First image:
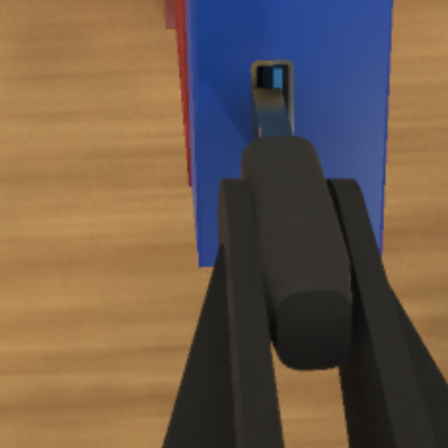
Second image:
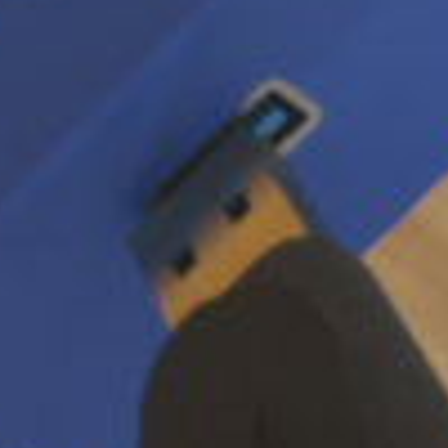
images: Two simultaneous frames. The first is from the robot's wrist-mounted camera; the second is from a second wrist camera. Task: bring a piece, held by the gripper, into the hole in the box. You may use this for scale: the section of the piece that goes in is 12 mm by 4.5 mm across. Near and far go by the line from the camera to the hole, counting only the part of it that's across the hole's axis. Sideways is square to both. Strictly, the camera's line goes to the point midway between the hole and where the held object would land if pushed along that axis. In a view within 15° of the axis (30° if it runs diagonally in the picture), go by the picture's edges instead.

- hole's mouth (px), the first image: [272, 100]
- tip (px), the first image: [266, 122]
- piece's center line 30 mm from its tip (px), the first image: [302, 282]
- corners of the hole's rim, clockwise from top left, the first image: [256, 65], [289, 63], [288, 135], [256, 136]
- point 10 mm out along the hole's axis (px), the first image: [283, 143]
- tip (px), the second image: [201, 192]
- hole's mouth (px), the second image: [231, 159]
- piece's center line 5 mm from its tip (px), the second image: [228, 241]
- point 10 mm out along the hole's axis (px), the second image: [290, 259]
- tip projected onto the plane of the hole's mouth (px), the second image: [194, 180]
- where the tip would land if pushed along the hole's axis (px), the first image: [265, 117]

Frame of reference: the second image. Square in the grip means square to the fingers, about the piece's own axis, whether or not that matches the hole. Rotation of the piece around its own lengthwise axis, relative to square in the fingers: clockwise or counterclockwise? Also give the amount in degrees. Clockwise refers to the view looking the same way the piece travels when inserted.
counterclockwise, 3.3 degrees

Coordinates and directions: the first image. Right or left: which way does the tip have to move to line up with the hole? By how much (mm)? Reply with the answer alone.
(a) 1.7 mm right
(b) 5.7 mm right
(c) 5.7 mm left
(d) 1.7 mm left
a

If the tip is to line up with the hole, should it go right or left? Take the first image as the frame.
right
